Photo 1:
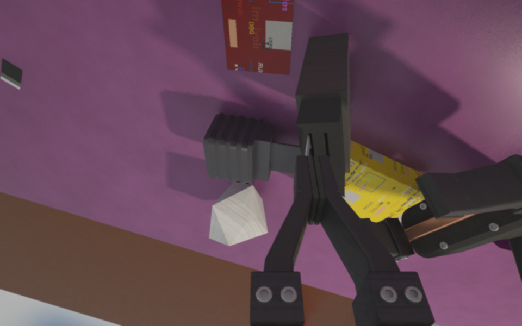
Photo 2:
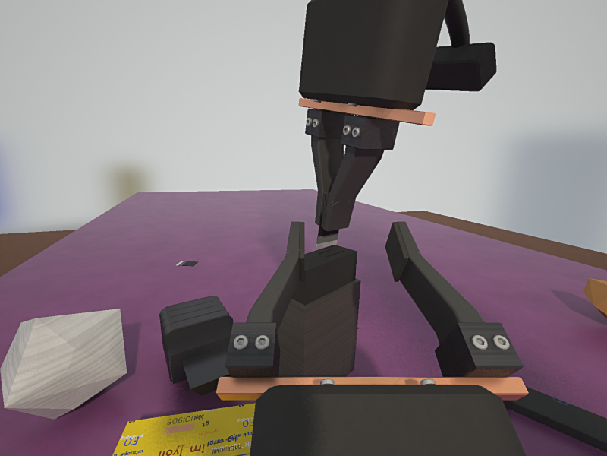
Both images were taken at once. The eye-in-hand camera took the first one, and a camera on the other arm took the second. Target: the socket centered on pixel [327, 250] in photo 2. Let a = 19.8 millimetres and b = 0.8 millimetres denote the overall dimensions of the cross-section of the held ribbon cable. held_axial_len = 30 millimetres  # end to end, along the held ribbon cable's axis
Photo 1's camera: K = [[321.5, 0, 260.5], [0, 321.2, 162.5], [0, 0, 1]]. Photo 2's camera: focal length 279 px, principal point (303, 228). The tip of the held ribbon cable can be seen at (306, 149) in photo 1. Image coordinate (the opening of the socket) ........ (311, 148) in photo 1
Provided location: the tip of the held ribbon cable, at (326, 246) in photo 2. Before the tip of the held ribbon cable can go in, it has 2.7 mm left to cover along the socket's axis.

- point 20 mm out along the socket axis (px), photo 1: (308, 173)
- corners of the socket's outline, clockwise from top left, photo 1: (308, 133), (311, 133), (315, 161), (312, 161)
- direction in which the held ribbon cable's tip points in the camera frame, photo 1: [0.00, -0.71, 0.70]
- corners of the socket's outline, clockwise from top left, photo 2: (317, 253), (334, 247), (336, 248), (319, 254)
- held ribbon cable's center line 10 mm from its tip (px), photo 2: (328, 234)
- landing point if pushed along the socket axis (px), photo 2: (326, 249)
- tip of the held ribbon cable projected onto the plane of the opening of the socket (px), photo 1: (307, 145)
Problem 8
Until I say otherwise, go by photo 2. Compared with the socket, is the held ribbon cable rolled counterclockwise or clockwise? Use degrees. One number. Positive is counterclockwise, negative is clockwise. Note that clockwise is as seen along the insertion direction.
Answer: -13
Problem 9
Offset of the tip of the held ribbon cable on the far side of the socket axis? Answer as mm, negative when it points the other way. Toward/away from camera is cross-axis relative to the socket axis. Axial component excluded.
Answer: 2.9
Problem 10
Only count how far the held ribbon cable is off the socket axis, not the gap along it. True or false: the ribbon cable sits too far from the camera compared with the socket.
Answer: True
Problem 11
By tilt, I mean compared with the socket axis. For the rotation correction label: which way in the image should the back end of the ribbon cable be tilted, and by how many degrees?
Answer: Left, 6°
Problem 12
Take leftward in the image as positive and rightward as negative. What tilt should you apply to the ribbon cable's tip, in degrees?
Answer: -6°
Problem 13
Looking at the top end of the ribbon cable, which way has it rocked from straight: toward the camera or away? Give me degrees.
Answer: Toward the camera, 10°
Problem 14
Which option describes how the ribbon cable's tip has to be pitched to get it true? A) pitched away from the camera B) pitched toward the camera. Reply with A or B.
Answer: B
